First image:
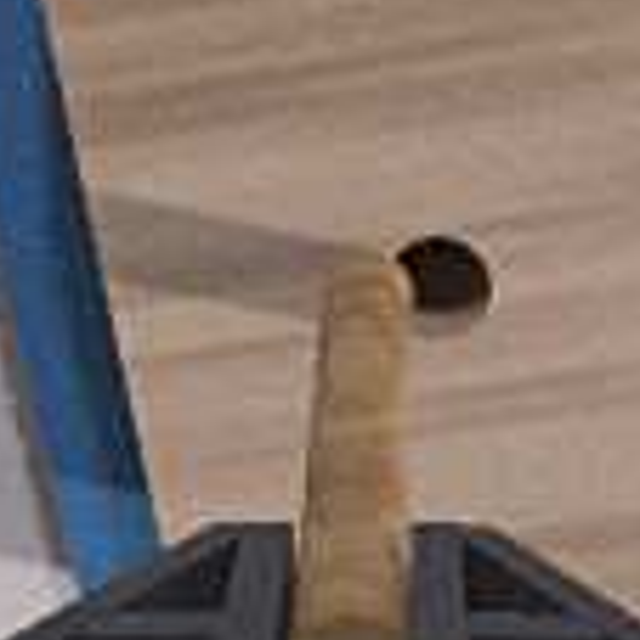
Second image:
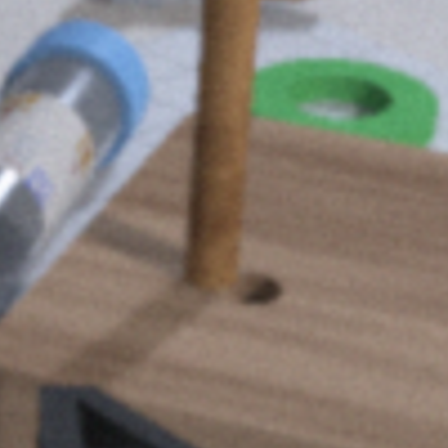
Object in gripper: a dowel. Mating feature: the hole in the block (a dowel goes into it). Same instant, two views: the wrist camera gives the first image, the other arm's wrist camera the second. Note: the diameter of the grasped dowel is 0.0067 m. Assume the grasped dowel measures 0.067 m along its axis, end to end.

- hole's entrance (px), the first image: (437, 288)
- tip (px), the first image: (367, 293)
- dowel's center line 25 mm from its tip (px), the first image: (361, 406)
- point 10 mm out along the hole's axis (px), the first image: (438, 330)
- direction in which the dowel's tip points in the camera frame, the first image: [-0.02, -0.41, 0.91]
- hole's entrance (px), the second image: (250, 288)
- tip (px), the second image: (210, 277)
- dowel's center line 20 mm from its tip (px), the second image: (221, 129)
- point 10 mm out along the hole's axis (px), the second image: (256, 215)
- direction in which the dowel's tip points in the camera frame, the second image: [-0.02, 0.84, 0.54]
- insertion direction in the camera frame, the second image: [-0.02, 0.84, 0.54]
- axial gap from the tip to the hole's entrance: 0.1 mm
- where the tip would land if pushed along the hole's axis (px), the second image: (210, 278)
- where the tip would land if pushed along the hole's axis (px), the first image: (367, 293)

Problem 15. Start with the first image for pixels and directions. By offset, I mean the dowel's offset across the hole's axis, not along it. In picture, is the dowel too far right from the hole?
No

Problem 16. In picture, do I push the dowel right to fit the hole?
Yes
